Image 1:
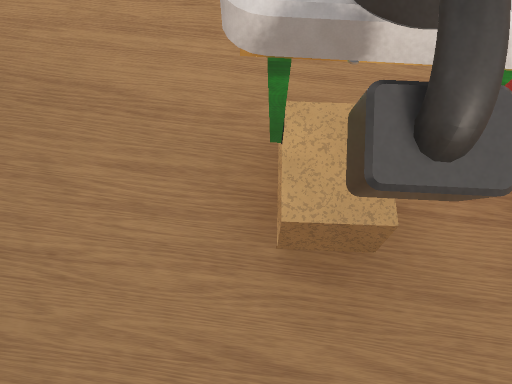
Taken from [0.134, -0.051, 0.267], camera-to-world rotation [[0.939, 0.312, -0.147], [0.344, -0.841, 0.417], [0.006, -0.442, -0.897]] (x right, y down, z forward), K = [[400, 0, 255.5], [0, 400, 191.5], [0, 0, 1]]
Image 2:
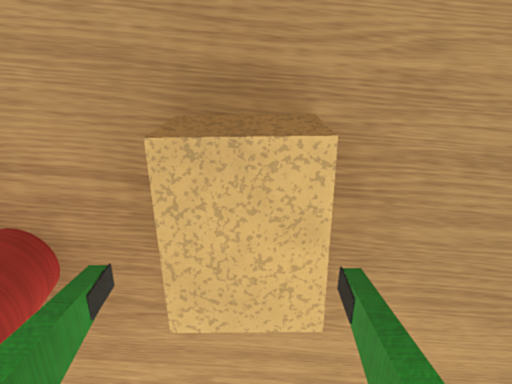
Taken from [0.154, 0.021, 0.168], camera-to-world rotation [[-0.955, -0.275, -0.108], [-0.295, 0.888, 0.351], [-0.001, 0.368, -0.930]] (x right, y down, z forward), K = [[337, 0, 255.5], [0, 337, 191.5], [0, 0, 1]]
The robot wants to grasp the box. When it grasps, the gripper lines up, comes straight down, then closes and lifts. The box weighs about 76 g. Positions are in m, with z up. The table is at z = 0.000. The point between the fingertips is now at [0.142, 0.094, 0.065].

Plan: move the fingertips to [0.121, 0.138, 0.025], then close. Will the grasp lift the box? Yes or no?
No

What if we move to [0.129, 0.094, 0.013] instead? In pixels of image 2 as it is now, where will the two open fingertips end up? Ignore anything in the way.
[178, 220] and [338, 222]

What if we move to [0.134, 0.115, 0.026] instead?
[155, 266] and [320, 268]

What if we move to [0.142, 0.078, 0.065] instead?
[119, 237] and [356, 240]

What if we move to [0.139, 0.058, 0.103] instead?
[84, 249] and [451, 253]

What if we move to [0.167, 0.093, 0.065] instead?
[42, 254] and [273, 257]

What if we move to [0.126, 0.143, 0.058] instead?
[139, 363] and [327, 365]
